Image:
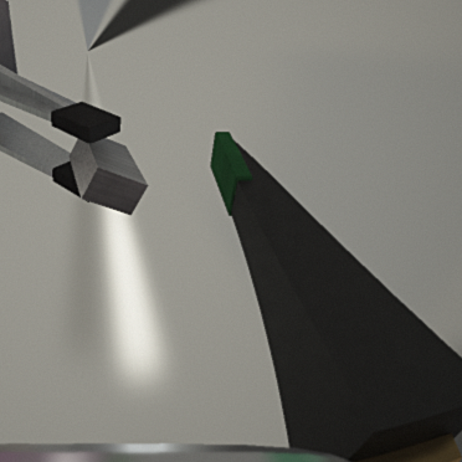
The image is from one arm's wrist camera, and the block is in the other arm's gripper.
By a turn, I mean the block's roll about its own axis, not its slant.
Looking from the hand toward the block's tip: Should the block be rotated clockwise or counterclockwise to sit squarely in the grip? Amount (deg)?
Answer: clockwise, 25.3 deg
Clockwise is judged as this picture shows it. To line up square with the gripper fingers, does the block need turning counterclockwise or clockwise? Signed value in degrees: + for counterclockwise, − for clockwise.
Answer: 25.3
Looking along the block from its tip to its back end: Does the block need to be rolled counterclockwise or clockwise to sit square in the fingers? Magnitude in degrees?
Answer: counterclockwise, 25.3 deg
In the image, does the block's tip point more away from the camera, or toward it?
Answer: toward
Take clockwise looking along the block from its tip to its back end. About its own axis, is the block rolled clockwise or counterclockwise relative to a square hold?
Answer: clockwise
